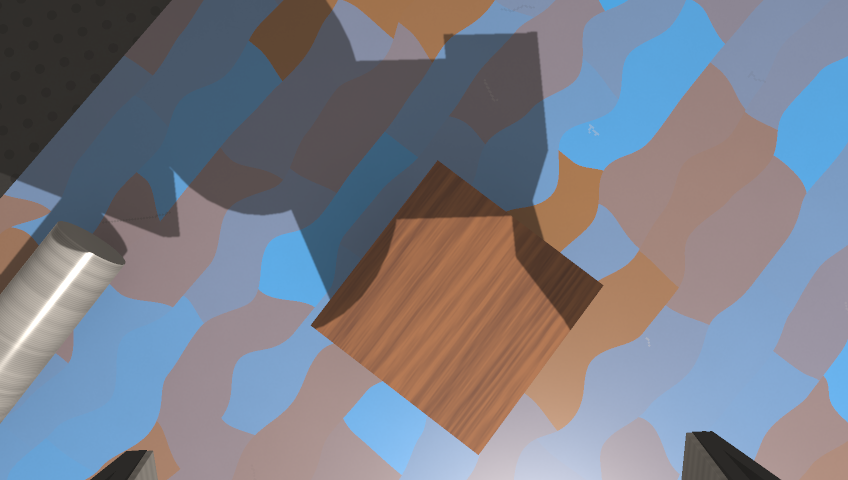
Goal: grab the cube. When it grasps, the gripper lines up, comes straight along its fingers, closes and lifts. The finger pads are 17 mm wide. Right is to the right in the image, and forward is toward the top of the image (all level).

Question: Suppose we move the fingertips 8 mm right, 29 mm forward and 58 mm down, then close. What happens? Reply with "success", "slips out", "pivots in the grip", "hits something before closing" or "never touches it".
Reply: success

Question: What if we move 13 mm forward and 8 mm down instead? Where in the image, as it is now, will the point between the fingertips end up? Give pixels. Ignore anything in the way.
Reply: [421, 403]

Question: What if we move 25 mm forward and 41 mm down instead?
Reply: [420, 329]
